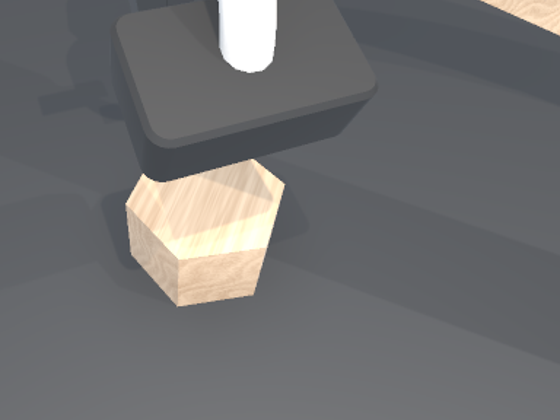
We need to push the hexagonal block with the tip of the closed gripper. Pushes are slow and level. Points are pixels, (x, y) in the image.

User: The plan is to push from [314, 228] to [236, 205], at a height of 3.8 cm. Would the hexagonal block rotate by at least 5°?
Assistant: No
